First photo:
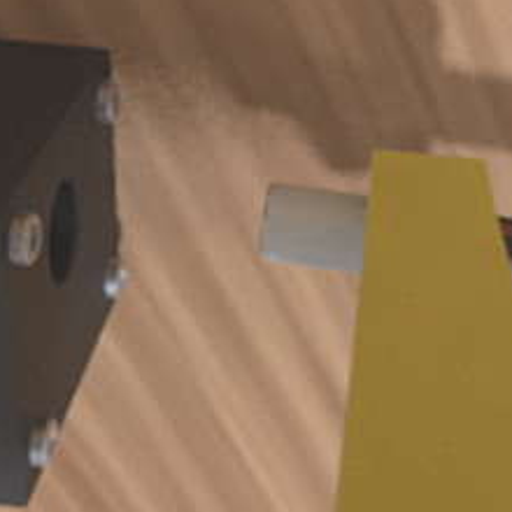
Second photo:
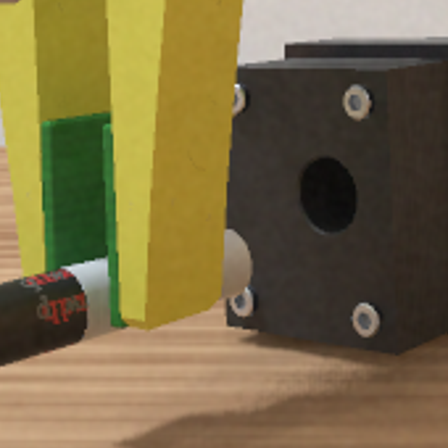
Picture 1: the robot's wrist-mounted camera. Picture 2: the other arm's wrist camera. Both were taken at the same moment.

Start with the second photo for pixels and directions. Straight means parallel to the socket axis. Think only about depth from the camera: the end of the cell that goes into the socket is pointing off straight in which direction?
Toward the camera
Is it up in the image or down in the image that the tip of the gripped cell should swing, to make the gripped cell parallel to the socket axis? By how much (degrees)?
1° up
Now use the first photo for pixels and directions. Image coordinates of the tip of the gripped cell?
[264, 220]
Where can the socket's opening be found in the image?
[65, 230]
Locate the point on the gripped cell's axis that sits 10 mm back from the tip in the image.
[340, 231]
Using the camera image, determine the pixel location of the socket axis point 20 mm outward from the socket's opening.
[227, 244]
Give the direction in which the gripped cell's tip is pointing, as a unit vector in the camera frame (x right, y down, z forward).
[-0.98, -0.15, -0.09]
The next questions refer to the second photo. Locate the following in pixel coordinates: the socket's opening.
[326, 195]
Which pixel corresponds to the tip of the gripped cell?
[230, 261]
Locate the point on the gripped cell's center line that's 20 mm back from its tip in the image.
[124, 290]
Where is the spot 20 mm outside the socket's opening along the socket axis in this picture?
[244, 217]
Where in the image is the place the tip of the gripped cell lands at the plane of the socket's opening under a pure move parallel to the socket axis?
[329, 232]
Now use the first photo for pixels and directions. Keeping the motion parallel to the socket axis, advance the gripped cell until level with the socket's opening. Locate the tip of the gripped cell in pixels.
[78, 204]
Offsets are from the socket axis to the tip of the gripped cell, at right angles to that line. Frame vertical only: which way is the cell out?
Toward the top
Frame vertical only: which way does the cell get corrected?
Toward the bottom
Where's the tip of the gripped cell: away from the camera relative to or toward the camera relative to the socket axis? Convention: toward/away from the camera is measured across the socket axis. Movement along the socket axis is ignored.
Away
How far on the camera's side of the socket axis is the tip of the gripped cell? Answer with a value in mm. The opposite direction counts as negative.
-5.2
